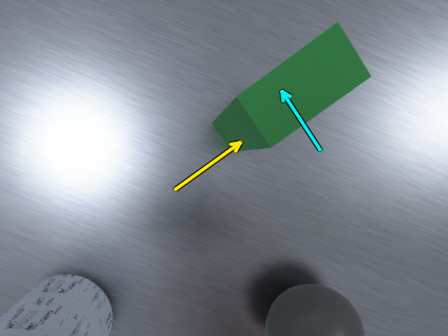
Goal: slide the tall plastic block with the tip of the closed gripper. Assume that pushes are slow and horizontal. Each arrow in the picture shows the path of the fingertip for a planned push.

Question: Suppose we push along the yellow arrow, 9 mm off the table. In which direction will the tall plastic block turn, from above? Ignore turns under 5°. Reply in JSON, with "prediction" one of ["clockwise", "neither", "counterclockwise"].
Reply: {"prediction": "counterclockwise"}
